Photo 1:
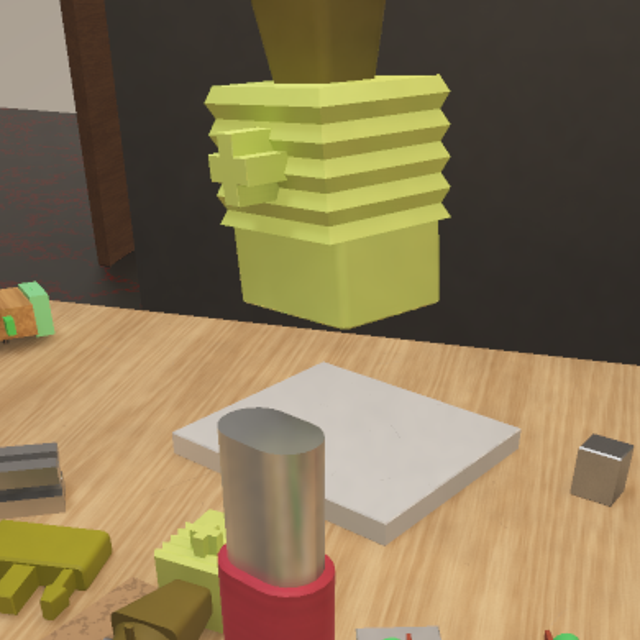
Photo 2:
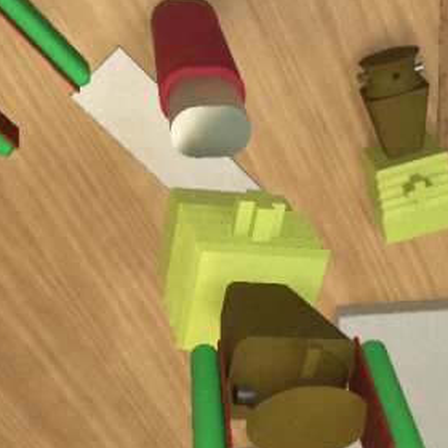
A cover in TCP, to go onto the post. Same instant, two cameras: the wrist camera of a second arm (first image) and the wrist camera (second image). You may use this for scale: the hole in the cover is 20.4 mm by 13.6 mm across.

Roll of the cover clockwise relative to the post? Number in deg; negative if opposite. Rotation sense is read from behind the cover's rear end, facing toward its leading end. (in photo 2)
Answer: 10
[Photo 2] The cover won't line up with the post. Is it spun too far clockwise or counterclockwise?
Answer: It's spun 10° too far clockwise.
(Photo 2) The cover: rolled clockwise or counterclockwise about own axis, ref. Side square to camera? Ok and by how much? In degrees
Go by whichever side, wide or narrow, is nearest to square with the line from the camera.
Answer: clockwise, 33°
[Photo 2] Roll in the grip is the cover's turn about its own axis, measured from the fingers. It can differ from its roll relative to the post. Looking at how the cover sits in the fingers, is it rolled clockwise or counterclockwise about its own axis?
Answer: clockwise
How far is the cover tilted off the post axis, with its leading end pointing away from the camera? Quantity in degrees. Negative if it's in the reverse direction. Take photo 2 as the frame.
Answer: -2
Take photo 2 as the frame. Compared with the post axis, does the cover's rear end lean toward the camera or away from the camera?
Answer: away
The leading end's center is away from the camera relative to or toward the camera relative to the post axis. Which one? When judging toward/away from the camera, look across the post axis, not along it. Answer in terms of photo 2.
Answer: away
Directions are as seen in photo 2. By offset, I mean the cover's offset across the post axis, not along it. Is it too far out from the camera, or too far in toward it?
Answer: Too far out from the camera, 18.8 mm.
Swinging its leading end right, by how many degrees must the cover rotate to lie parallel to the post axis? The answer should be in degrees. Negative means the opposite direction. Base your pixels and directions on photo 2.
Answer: 6
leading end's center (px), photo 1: x=339, y=301
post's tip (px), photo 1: x=270, y=430
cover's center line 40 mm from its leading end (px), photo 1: x=320, y=28
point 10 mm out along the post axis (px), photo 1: x=268, y=374
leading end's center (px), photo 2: x=220, y=232
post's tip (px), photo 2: x=211, y=132
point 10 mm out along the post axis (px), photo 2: x=214, y=147
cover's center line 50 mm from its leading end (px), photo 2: x=276, y=351
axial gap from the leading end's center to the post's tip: 1.71 cm
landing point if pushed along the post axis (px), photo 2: x=214, y=203
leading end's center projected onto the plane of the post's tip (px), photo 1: x=338, y=393
